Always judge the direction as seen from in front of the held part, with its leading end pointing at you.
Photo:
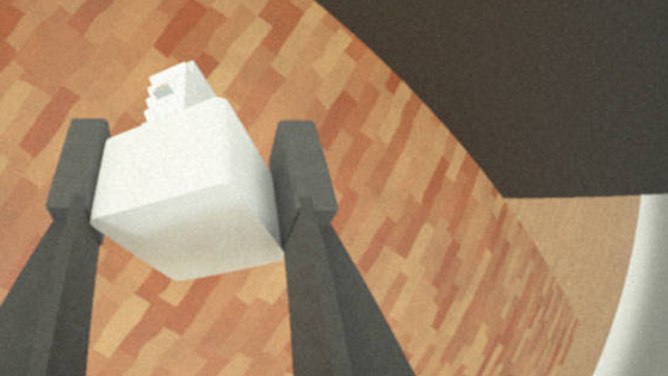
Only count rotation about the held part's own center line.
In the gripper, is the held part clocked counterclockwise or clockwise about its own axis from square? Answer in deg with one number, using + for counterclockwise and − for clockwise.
-28.4
